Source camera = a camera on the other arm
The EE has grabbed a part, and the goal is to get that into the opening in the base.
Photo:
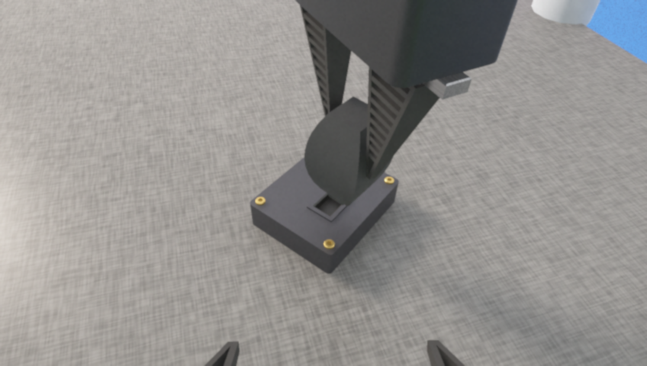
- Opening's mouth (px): (330, 202)
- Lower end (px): (343, 194)
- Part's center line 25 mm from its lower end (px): (348, 163)
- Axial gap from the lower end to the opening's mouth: 0.0163 m
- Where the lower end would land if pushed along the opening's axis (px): (341, 212)
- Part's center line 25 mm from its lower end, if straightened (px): (346, 163)
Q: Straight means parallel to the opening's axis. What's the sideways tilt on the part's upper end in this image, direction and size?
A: Right, 2°
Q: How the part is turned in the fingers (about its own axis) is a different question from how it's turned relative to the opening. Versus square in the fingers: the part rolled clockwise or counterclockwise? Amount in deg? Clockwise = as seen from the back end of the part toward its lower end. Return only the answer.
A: Counterclockwise, 23°
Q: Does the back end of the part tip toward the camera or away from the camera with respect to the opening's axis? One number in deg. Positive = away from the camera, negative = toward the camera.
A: -1
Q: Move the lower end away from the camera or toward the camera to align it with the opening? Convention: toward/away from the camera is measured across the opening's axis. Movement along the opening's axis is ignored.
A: Away
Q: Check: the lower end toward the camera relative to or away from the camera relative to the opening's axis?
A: Toward
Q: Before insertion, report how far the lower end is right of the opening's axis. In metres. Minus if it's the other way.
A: 0.0075
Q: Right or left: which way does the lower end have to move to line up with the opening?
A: Left
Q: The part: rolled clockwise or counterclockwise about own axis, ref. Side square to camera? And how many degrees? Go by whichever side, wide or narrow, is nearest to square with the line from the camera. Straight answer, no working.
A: Clockwise, 31°
